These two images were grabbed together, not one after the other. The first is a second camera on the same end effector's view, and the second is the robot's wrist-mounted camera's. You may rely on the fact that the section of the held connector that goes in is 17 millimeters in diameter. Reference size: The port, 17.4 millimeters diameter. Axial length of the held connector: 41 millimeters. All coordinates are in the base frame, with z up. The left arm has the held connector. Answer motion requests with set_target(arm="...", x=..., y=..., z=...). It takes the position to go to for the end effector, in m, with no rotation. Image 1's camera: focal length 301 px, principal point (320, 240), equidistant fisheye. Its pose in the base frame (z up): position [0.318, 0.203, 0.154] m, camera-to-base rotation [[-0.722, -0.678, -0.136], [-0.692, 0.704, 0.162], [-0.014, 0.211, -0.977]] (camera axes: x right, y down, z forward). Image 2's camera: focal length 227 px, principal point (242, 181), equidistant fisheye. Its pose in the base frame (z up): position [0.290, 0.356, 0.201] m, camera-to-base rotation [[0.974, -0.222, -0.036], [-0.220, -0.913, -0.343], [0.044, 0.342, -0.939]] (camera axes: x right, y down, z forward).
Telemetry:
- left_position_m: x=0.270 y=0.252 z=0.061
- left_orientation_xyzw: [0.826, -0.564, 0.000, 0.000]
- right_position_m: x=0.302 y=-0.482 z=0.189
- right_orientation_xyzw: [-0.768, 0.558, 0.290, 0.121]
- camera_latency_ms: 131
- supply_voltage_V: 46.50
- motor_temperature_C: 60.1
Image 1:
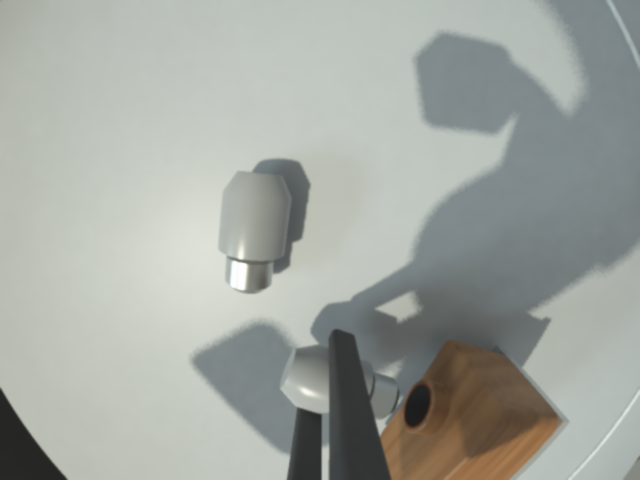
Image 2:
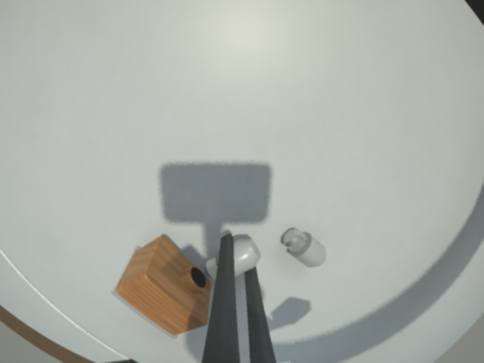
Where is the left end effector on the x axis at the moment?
0.270 m

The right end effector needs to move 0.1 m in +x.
set_target(arm="right", x=0.402, y=-0.482, z=0.189)
